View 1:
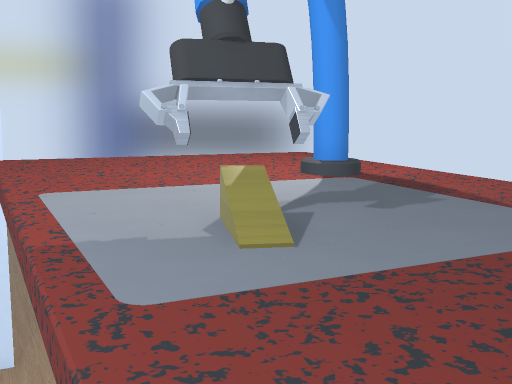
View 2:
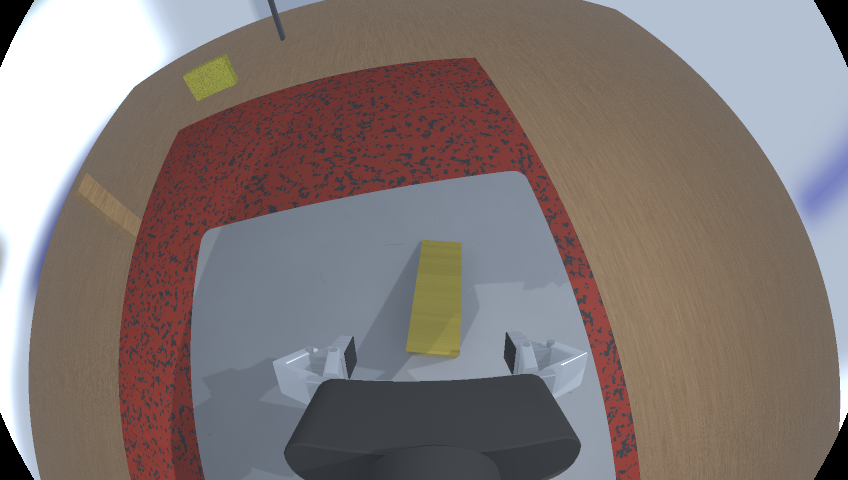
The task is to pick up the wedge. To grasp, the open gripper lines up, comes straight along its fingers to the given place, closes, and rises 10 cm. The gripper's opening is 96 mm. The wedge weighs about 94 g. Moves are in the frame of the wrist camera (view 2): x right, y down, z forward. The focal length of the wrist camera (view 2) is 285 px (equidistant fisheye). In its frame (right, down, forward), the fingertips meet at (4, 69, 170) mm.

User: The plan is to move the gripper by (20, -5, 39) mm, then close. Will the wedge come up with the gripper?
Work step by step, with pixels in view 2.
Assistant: Open fingertips: (392, 325) and (516, 319)
Their height above the table: 36 mm
Way in: clear.
The fingers overlap it by 18 mm from their tips.
Width at the pads: 38 mm
Once gripped, the pads press on it head-on.
Weight: about 94 g
Center of mass: (436, 310)
The pads can hold that.
Answer: Yes.
